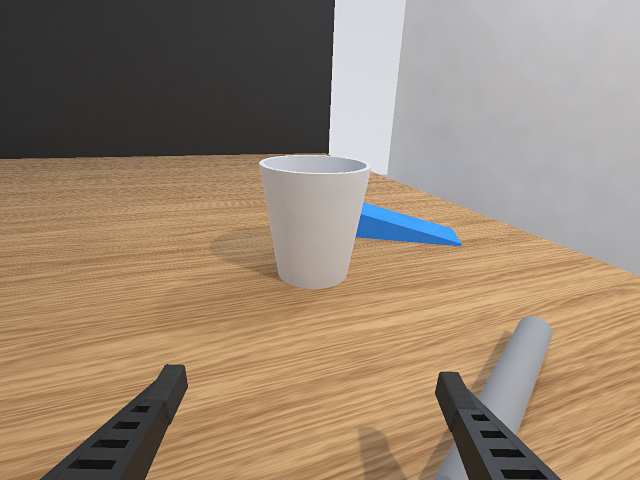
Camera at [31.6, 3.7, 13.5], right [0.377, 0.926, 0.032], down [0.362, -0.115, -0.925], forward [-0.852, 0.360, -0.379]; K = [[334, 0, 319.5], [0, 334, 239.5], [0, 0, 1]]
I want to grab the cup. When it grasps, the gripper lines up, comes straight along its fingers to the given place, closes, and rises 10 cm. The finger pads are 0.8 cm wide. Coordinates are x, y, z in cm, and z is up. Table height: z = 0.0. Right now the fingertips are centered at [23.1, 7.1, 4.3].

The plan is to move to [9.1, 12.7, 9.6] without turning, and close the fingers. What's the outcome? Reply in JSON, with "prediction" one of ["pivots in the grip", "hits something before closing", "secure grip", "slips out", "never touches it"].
{"prediction": "secure grip"}
